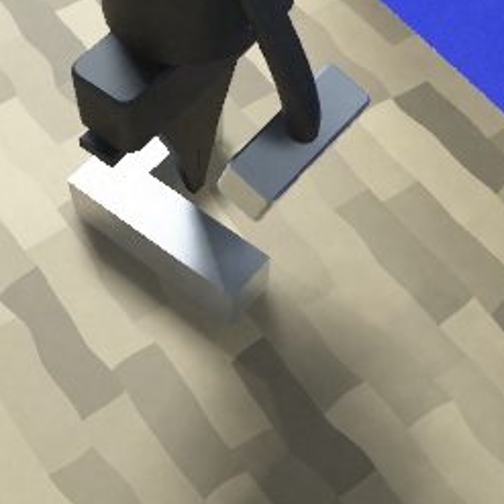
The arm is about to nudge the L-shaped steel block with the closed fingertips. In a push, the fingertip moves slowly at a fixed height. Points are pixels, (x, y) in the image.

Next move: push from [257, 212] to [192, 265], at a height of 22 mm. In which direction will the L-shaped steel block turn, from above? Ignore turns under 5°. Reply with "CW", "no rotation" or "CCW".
CW
